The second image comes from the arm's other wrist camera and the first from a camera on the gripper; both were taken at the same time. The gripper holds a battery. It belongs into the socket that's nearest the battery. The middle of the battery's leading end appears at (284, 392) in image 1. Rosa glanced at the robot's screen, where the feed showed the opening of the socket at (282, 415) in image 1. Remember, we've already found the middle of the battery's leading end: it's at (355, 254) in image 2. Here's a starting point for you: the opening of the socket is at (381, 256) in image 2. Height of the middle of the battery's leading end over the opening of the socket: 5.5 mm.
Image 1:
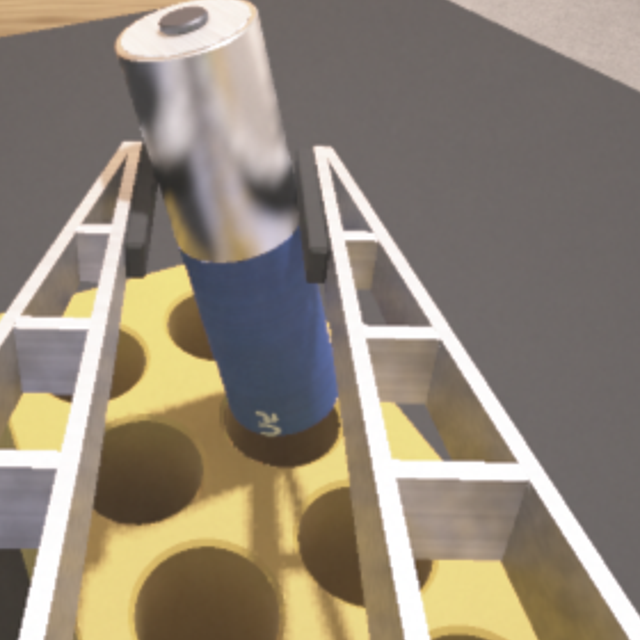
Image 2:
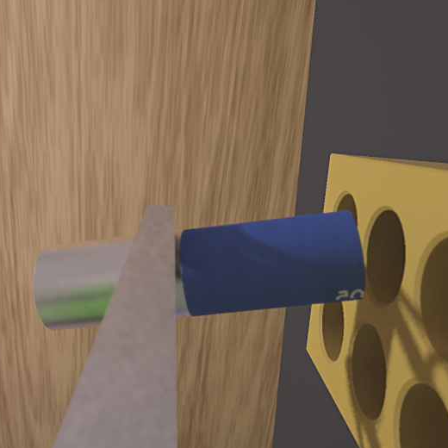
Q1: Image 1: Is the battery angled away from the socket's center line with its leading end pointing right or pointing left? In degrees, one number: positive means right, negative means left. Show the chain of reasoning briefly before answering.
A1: Leading end at (284, 392)
50 mm back along its center line: (212, 128)
If it were straight, that would be at (309, 123)
The difference has a component of 95.3 px left
At about 7.56 px/mm, that's 95.3 / 7.56 = 12.6 mm
Its back end leans asin(12.6 / 50) = 15° that way, so its leading end points right
So: +15
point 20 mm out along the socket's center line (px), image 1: (290, 325)
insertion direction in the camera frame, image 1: [-0.03, 0.85, 0.53]
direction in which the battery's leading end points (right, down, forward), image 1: [0.23, 0.83, 0.50]
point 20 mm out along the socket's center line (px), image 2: (285, 249)
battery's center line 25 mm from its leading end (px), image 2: (233, 267)
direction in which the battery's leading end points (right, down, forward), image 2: [0.99, -0.12, -0.10]
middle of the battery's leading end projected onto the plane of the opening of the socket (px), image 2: (381, 256)
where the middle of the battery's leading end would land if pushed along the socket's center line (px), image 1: (281, 415)
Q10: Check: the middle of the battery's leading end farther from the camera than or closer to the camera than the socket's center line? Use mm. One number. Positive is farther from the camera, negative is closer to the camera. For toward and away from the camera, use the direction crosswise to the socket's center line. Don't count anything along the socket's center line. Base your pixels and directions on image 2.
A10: +0.1
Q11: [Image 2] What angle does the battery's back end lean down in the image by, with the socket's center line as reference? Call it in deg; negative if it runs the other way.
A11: +11
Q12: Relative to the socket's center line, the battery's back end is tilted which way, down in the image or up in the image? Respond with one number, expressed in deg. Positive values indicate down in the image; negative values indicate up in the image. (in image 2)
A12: +11
